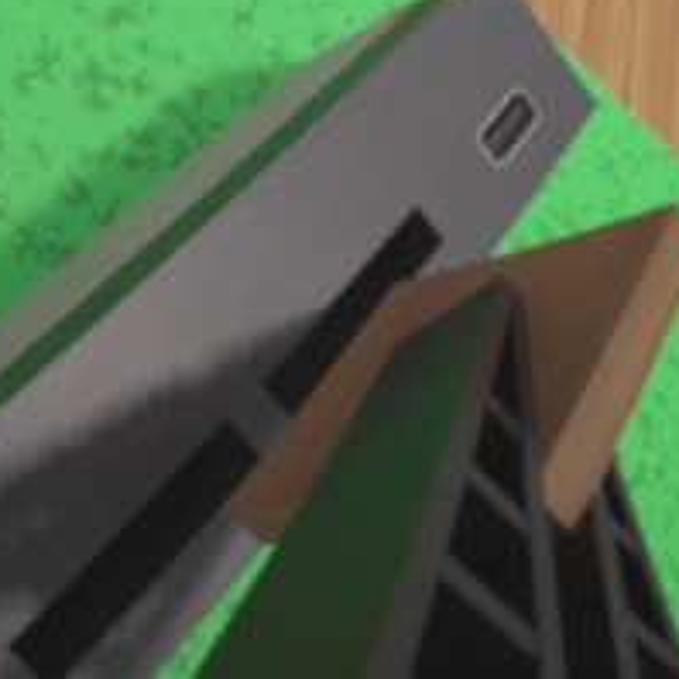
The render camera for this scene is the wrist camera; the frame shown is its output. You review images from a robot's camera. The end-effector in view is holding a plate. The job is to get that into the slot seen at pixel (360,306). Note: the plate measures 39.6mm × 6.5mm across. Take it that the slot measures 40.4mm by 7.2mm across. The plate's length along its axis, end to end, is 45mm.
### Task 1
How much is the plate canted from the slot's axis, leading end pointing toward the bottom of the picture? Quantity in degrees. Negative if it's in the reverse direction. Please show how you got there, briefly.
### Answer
Leading end at [332, 406]
30 mm back along its center line: [518, 376]
If it were straight, that would be at [511, 367]
The difference has a component of 10.9 px toward the bottom of the picture
At about 9.52 px/mm, that's 10.9 / 9.52 = 1.1 mm
Its rear end leans asin(1.1 / 30) = 2° that way, so its leading end points toward the top of the picture
Answer: -2
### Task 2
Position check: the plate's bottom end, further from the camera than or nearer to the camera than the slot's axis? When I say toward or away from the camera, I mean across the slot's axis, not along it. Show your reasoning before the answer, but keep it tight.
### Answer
Leading end at [332, 406], slot at [360, 306]
Gap along the axis ≈ 10.2 mm
Pushed straight in, it lands at [283, 416]
Its miss has a component of 103.8 px nearer to the camera
Scale that way ≈ 6.04 px/mm
Offset = 103.8 / 6.04 = 17.2 mm
Answer: Nearer
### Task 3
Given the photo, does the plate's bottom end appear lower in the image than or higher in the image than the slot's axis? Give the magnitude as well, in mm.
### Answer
11.8 mm lower
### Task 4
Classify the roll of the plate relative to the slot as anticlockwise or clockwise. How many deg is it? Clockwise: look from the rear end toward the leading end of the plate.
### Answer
3° anticlockwise
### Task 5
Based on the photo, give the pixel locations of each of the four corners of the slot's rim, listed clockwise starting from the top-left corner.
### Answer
[416, 203], [445, 240], [294, 423], [259, 381]
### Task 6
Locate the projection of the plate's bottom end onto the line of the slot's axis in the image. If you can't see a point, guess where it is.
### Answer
[408, 291]
